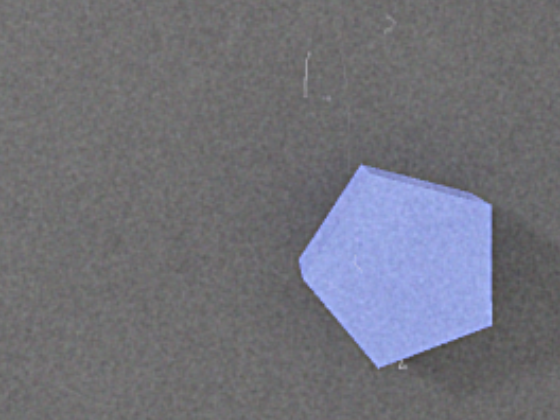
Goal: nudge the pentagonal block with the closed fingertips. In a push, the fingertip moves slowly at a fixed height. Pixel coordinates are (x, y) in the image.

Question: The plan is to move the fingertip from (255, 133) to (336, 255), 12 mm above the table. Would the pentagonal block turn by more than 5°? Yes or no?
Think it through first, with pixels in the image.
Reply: In the image, it goes mostly down.
The center of mass is at (400, 262).
The push's line passes left of the center of mass.
Pushing down, left of the center of mass, turns it counterclockwise.
Answer: Yes
